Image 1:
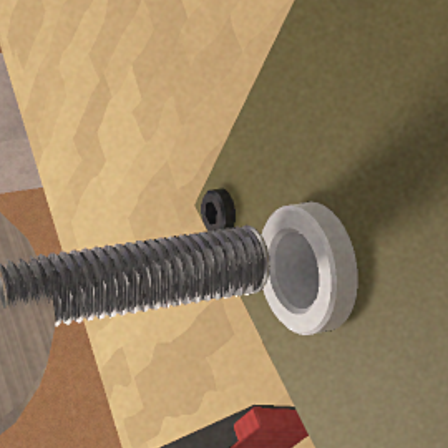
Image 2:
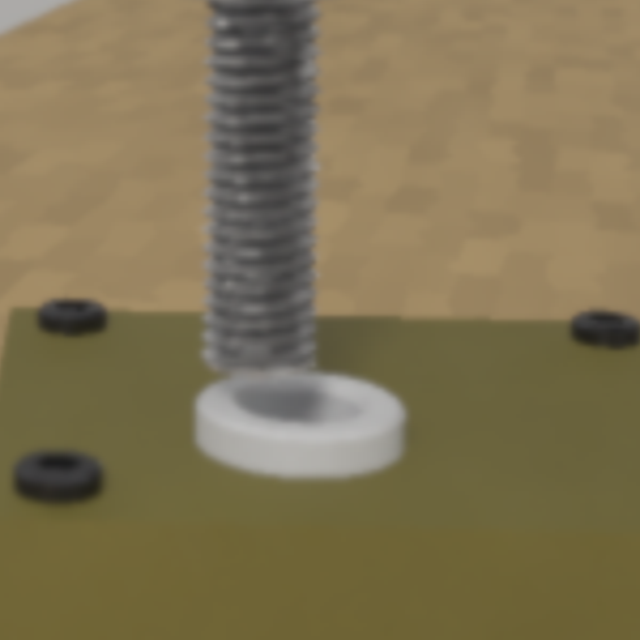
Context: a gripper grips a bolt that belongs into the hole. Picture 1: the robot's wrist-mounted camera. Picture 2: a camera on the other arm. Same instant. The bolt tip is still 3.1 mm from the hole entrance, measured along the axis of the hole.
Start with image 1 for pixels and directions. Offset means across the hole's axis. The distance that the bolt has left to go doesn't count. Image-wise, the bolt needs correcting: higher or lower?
Lower

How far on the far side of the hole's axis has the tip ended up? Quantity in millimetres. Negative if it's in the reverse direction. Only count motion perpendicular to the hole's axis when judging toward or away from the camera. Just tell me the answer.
2.6
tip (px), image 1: (252, 259)
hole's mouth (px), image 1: (292, 271)
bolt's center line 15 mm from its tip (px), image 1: (130, 277)
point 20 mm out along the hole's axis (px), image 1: (128, 302)
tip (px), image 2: (259, 363)
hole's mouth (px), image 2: (300, 401)
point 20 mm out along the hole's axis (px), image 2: (315, 121)
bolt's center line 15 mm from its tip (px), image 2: (261, 151)
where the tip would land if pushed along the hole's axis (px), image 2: (257, 405)
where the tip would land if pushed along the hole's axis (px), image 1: (276, 254)

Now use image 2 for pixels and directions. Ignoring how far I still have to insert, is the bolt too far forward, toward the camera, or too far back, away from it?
It's too far forward.

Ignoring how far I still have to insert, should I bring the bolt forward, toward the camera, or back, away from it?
I should bring it back.
